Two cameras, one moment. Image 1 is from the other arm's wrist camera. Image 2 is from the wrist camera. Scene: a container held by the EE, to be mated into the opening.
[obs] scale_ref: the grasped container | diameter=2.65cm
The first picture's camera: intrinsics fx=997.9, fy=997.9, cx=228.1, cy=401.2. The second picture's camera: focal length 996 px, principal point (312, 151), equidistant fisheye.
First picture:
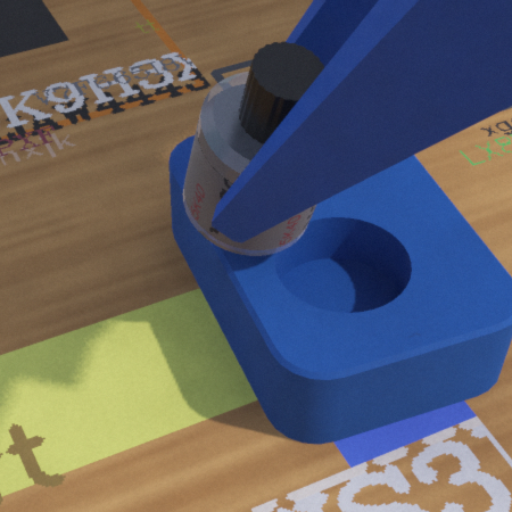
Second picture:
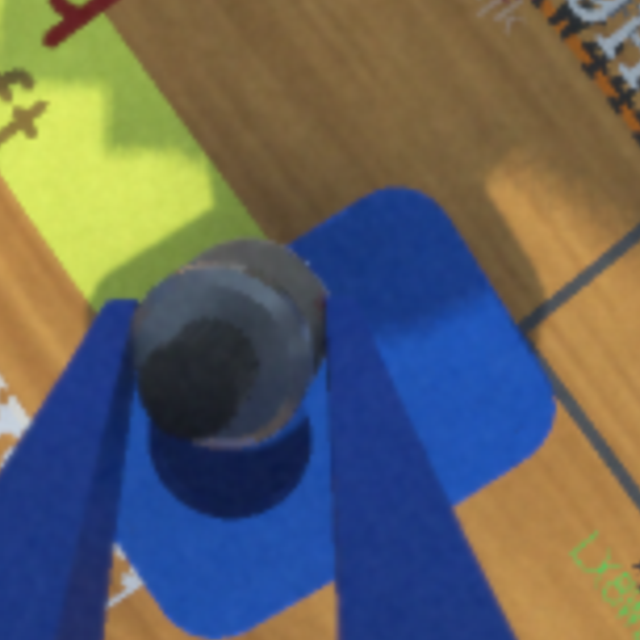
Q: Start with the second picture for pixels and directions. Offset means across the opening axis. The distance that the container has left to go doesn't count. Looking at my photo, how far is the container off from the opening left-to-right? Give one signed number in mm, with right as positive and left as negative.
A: +4.7 mm
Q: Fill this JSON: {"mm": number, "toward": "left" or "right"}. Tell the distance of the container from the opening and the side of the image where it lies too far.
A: {"mm": 4.7, "toward": "right"}
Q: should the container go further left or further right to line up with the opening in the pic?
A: further left
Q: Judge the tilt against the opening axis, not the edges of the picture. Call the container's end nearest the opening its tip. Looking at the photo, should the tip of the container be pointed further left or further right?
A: It should be pointed further left.
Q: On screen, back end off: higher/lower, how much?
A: Lower, 12.2°
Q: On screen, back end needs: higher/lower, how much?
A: Higher, 12.2°
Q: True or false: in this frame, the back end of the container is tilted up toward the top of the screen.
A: False
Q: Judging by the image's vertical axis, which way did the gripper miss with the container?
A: Up
